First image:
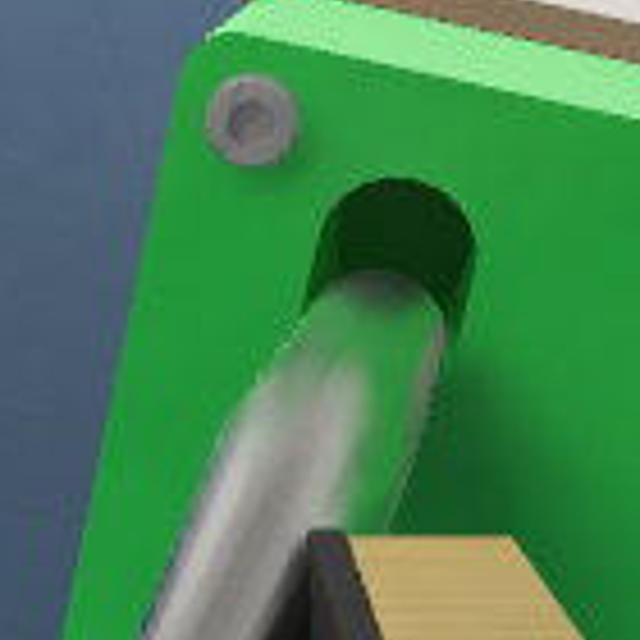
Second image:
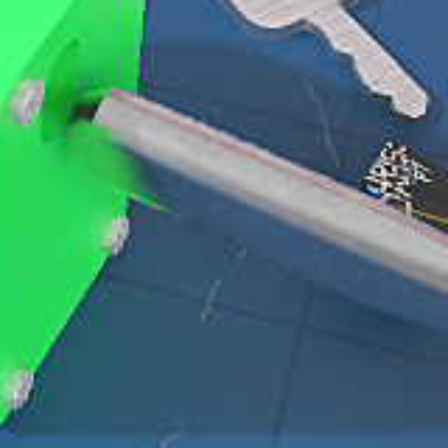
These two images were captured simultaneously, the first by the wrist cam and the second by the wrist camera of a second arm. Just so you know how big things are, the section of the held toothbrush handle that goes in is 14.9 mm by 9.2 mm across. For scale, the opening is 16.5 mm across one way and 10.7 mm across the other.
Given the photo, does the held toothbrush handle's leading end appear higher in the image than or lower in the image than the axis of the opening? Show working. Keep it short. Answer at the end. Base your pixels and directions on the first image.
Leading end at (369, 370), opening at (386, 297)
Gap along the axis ≈ 3.0 mm
Pushed straight in, it lands at (372, 360)
Its miss has a component of 63.9 px down in the image
Scale that way ≈ 14.5 px/mm
Offset = 63.9 / 14.5 = 4.4 mm
So: lower
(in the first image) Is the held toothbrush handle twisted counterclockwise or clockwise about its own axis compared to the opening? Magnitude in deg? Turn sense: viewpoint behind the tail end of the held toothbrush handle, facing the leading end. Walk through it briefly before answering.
Across its leading end, its midline runs from (329, 360) to (409, 381)
Matched to the opening, that would run from (329, 360) to (409, 380)
So it's rolled about 1° clockwise
So: 1 deg clockwise
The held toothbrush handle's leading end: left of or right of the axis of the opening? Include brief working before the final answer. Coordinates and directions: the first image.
Leading end at (369, 370), opening at (386, 297)
Gap along the axis ≈ 3.0 mm
Pushed straight in, it lands at (372, 360)
Its miss has a component of 11.7 px left
Scale that way ≈ 14.89 px/mm
Offset = 11.7 / 14.89 = 0.8 mm
So: left
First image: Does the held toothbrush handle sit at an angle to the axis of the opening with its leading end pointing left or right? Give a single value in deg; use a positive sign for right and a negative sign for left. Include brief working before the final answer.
Leading end at (369, 370)
50 mm back along its center line: (272, 555)
If it were straight, that would be at (305, 598)
The difference has a component of 34.1 px left
At about 20.83 px/mm, that's 34.1 / 20.83 = 1.6 mm
Its tail end leans asin(1.6 / 50) = 2° that way, so its leading end points right
So: 2
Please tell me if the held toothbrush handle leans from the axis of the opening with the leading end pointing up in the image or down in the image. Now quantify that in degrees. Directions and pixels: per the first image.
2 deg down
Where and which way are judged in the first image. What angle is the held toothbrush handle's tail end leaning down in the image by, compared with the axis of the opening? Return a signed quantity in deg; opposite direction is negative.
-2
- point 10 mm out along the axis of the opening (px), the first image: (377, 327)
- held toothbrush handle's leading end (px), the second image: (79, 121)
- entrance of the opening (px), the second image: (60, 91)
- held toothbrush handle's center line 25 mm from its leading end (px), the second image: (245, 195)
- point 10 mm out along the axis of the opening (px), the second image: (127, 120)
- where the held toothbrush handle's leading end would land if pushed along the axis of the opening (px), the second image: (59, 113)
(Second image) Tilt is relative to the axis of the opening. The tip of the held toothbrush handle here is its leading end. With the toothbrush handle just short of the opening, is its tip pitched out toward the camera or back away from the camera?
Back away from the camera
